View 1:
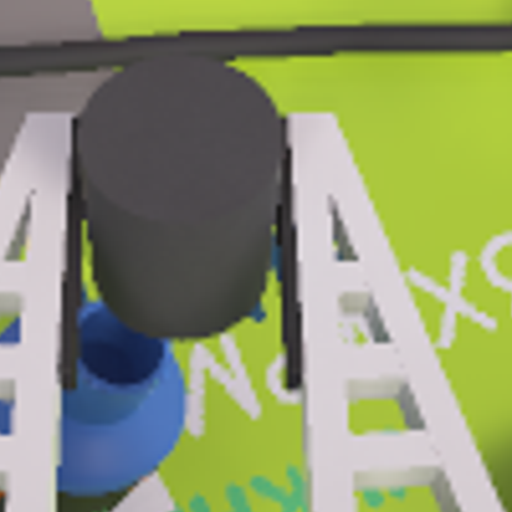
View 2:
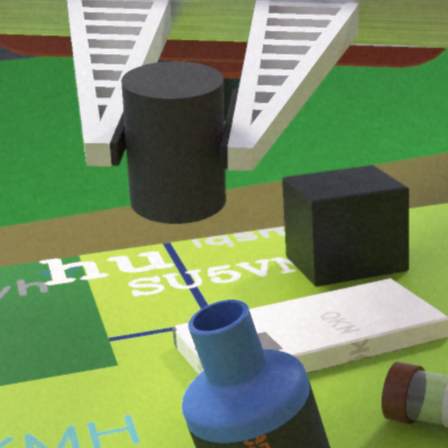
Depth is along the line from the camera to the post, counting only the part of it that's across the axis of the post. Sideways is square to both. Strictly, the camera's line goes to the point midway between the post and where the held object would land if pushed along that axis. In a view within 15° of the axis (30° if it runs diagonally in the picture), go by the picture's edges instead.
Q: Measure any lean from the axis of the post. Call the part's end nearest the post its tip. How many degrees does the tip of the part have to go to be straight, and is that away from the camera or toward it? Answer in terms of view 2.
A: 7°, toward the camera
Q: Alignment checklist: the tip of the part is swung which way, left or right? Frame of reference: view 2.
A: left
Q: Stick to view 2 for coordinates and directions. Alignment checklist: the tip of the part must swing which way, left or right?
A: right
